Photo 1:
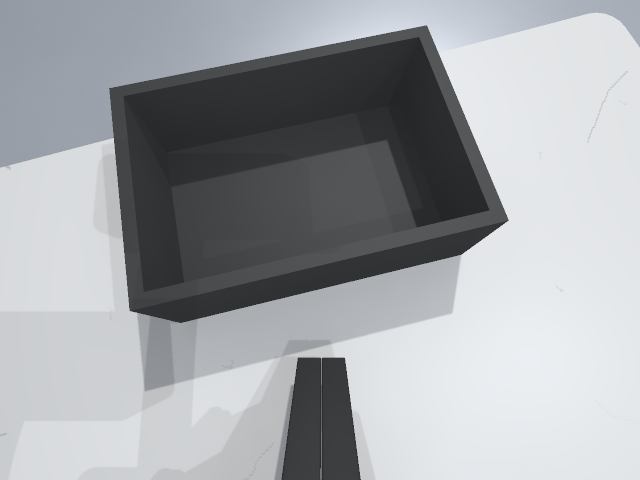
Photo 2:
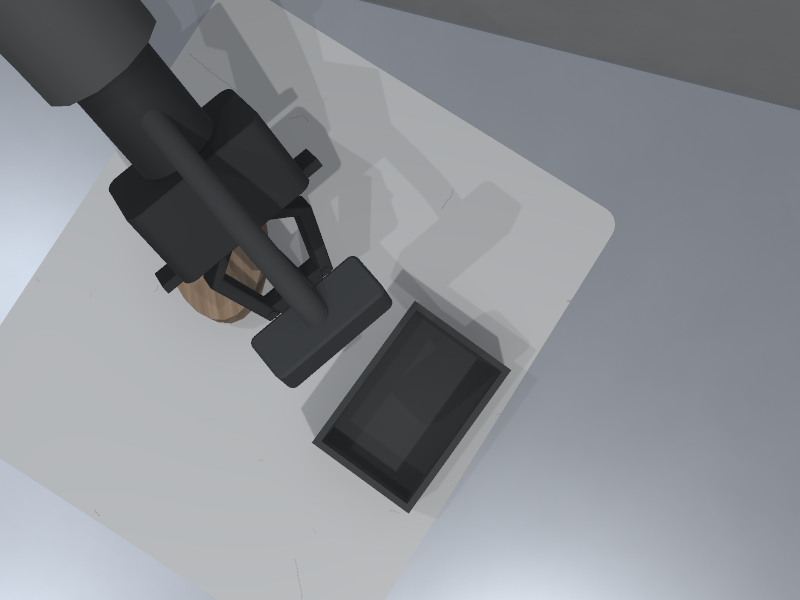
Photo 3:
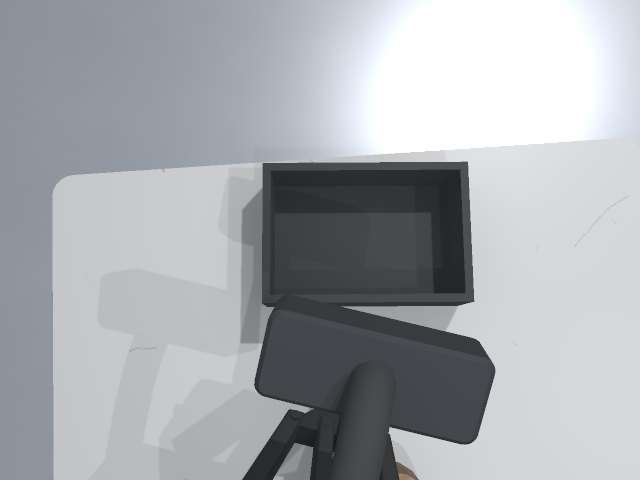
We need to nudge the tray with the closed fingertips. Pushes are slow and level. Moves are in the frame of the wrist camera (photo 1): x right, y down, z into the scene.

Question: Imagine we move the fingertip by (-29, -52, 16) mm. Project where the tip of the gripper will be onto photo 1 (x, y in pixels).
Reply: (240, 211)

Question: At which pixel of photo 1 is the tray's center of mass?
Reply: (300, 184)

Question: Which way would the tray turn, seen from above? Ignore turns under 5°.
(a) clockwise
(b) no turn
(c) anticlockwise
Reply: a

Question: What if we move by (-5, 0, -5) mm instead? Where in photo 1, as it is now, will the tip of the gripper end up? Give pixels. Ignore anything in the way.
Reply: (303, 379)

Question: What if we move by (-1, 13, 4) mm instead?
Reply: (318, 407)
